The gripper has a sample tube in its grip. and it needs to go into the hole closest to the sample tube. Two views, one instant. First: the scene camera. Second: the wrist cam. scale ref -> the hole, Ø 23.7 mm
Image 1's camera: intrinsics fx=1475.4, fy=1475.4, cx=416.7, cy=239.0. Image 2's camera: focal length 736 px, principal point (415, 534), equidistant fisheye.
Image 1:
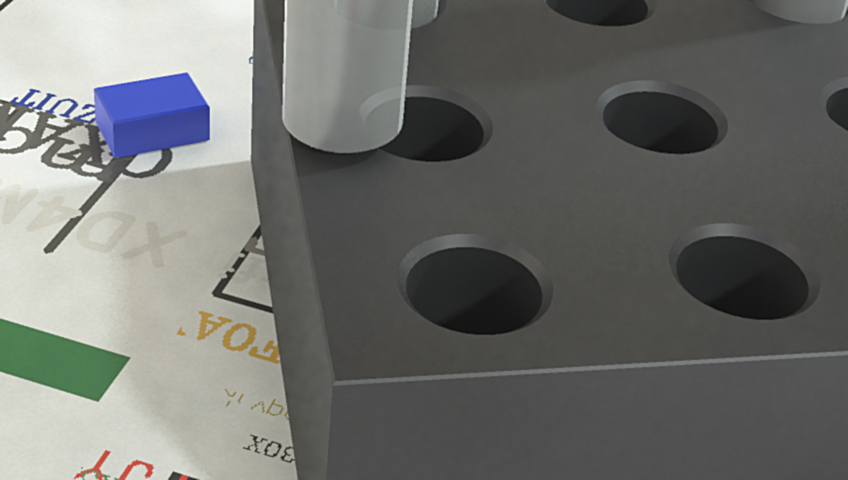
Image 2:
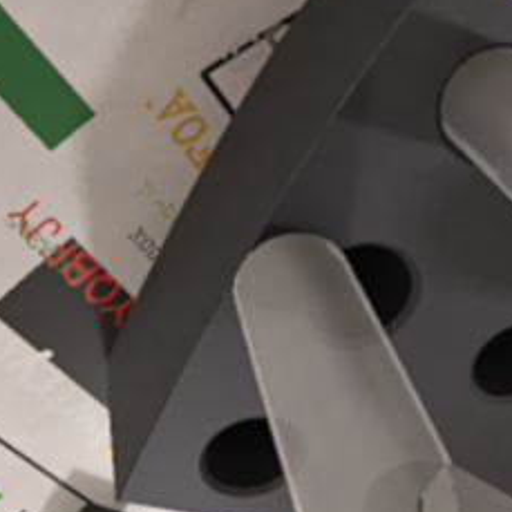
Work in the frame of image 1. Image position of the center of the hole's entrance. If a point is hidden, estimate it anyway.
(425, 122)
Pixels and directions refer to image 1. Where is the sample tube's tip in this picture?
(342, 121)
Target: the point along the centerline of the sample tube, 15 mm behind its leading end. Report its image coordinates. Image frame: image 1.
(345, 55)
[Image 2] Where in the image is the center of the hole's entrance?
(361, 297)
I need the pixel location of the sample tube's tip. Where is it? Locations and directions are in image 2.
(291, 282)
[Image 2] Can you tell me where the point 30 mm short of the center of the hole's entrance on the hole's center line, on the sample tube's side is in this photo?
(407, 385)
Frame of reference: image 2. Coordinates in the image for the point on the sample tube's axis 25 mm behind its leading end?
(320, 355)
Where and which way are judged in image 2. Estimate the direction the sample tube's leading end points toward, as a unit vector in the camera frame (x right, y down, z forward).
[-0.33, -0.75, 0.57]
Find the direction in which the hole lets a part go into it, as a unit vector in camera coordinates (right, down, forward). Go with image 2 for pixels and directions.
[-0.33, -0.75, 0.57]
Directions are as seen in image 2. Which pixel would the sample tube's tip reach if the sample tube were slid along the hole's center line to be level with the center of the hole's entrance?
(289, 277)
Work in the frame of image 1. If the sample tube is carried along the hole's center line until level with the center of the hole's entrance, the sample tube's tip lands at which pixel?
(341, 129)
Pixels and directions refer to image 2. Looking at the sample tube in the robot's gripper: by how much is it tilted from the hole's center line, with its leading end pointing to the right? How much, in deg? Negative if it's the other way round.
0.3
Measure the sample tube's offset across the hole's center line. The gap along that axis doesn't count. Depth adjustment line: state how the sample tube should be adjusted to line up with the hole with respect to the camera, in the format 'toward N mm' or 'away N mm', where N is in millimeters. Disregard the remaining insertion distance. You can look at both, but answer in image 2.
away 12.3 mm
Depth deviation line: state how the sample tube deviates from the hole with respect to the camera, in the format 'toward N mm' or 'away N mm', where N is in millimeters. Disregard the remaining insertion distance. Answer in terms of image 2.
toward 12.3 mm
